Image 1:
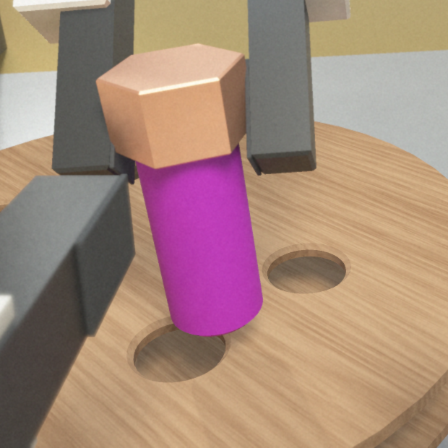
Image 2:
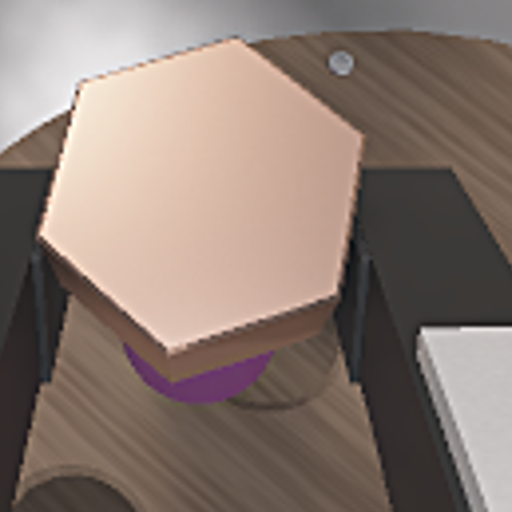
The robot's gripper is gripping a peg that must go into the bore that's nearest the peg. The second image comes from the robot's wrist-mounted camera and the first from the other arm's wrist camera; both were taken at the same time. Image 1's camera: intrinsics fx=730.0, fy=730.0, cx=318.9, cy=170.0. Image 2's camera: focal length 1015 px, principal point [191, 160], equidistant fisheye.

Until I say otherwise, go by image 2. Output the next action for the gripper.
Tilt the peg's tail end 3 degrees to the left, pivoting on its lower end. Move the peg 11.7 mm to the right and 1.8 mm toward the top of the picture. Then slide it straight in.
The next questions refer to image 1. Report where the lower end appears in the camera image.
[218, 311]
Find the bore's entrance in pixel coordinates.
[179, 346]
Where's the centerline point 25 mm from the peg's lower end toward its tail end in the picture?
[203, 234]
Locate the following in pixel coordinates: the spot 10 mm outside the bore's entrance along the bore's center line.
[174, 317]
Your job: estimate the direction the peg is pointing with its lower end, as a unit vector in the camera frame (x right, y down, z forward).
[0.09, 0.89, 0.45]
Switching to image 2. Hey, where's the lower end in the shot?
[199, 329]
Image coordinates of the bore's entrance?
[269, 330]
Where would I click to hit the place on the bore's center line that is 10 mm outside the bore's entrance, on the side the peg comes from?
[270, 318]
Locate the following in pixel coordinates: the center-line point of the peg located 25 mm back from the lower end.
[200, 294]
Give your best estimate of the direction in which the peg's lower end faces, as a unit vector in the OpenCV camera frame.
[0.00, 0.36, 0.93]
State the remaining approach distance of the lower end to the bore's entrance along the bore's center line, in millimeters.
10.5 mm
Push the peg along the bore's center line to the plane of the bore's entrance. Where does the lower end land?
[202, 341]
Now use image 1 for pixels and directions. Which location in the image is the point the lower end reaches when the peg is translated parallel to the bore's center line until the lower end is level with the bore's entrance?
[221, 341]
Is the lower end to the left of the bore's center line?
no
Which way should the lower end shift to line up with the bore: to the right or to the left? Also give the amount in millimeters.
left, 11.8 mm
